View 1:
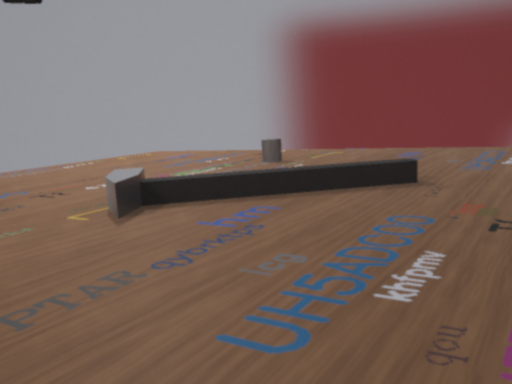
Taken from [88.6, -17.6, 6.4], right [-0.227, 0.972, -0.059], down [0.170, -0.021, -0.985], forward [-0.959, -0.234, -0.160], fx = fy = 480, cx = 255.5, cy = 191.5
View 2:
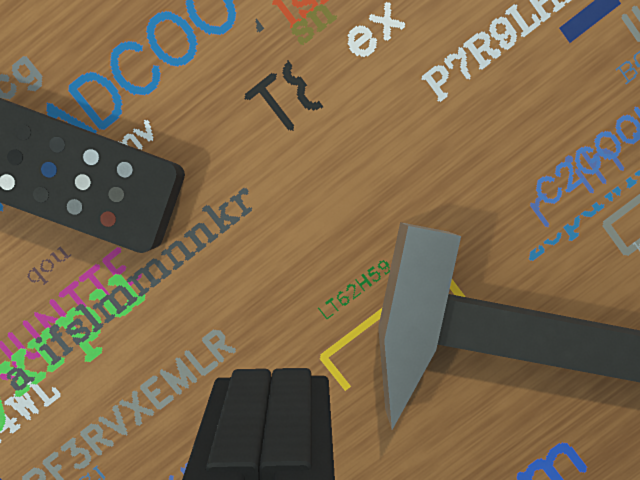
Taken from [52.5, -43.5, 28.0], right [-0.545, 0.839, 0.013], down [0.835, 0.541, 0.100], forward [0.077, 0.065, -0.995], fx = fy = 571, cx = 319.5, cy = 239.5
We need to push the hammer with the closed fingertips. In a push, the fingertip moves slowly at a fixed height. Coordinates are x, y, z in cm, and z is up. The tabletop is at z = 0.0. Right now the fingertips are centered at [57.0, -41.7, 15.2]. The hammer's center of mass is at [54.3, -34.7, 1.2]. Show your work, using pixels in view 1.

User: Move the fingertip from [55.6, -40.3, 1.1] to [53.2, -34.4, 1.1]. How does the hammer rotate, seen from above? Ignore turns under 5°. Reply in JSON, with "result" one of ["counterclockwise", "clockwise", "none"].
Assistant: Center of mass: [147, 187]
Path: [74, 192] to [157, 186]
Looking along the push, its line passes 0.8 cm left of the center of mass.
Pushing on the left turns it clockwise.
Answer: {"result": "clockwise"}
